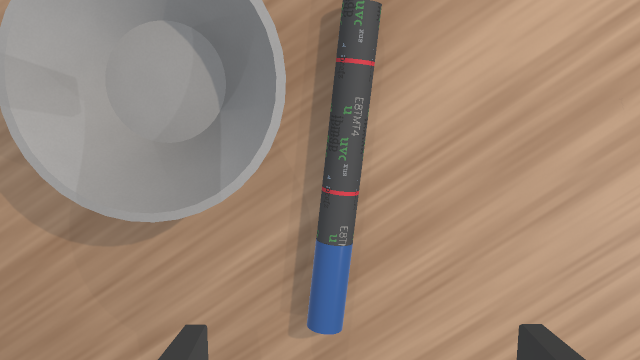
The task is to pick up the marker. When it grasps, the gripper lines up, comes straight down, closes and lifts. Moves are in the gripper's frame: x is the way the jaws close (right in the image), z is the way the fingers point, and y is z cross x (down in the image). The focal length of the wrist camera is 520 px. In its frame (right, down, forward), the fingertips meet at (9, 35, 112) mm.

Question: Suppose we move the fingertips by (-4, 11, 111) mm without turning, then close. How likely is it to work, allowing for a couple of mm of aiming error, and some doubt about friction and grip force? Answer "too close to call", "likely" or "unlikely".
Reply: too close to call
